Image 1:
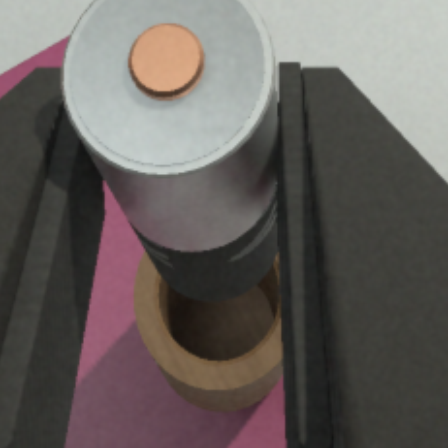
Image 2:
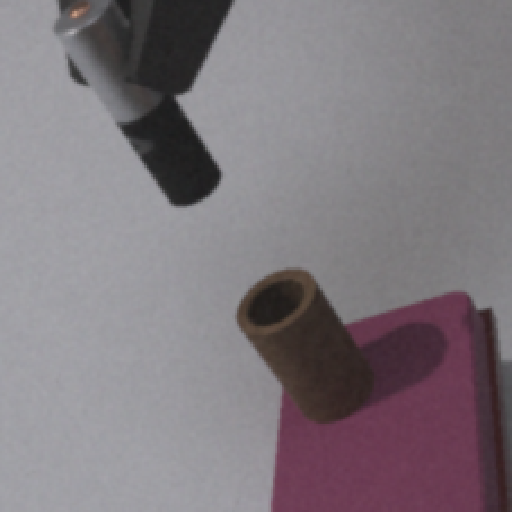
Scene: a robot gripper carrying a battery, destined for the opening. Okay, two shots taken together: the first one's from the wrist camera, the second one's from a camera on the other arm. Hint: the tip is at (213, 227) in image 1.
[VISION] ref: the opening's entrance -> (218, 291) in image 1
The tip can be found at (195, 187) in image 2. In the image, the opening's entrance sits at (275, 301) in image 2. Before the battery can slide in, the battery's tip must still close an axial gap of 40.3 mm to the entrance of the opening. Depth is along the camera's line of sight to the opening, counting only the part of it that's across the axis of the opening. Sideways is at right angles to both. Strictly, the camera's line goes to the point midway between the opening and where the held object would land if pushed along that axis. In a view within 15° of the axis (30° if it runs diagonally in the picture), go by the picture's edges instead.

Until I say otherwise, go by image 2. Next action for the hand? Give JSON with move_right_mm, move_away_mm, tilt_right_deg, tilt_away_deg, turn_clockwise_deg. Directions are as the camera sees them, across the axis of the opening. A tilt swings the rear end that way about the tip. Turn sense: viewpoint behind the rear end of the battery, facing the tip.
{"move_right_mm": 0.1, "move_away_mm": -0.3, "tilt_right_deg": -1, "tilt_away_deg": 2, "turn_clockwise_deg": 0}
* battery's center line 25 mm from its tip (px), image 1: (195, 164)
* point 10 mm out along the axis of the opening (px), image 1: (217, 278)
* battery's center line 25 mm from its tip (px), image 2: (142, 105)
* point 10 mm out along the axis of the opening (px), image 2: (257, 274)
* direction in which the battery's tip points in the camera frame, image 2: [0.44, 0.65, 0.62]
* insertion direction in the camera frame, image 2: [0.47, 0.65, 0.59]
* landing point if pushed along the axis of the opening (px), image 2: (274, 300)
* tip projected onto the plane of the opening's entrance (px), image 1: (220, 292)
